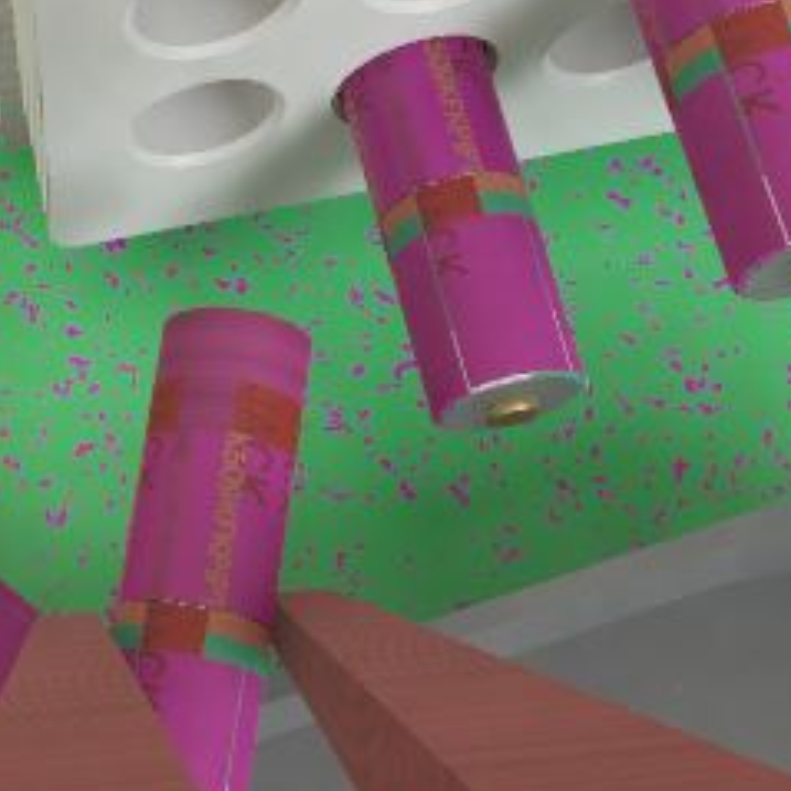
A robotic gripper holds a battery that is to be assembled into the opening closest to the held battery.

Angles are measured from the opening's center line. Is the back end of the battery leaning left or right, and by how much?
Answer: Left, 20.6°

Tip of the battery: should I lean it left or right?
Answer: Left.

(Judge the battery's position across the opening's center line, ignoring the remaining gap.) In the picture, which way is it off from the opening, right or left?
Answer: left

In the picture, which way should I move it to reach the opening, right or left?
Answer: right

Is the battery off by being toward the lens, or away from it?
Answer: Toward the lens, 4 mm.

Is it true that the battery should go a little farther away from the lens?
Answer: Yes

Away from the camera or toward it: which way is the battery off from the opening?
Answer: toward
